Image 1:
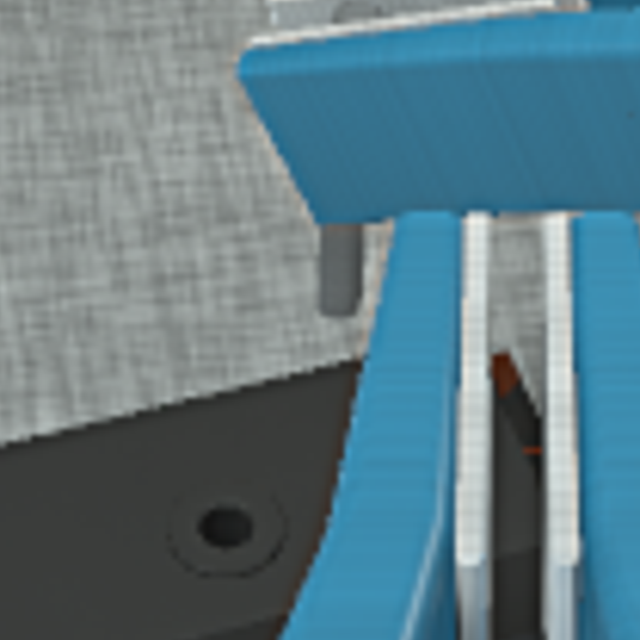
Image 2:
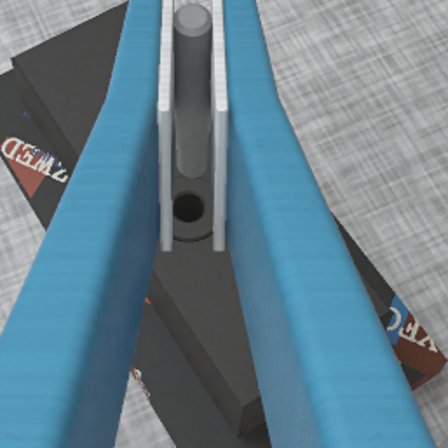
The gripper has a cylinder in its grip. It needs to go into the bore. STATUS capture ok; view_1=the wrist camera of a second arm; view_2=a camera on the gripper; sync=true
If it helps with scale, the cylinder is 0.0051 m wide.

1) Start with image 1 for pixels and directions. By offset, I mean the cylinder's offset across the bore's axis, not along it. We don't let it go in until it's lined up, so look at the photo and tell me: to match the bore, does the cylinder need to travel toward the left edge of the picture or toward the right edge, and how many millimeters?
Toward the left edge, 14.0 mm

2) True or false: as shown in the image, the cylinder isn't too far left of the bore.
True

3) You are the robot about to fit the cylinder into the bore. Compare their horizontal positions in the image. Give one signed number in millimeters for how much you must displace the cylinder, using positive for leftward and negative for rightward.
+14.0 mm

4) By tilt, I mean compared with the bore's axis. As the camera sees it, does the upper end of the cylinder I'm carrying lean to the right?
Yes

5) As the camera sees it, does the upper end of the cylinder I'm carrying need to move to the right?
No

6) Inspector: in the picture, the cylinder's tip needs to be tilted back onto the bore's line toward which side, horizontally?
Right

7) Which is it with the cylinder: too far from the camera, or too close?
Too close to the camera, 3.5 mm.
